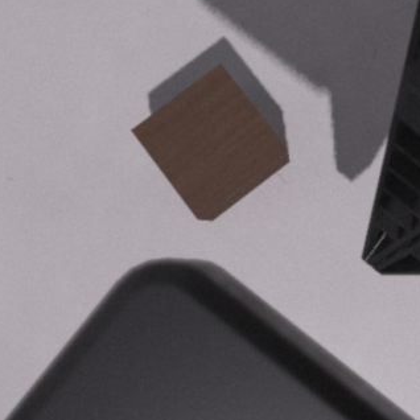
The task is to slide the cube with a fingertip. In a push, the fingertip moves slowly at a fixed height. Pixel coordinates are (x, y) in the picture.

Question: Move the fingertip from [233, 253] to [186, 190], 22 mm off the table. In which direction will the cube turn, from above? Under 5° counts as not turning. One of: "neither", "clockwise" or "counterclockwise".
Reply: clockwise
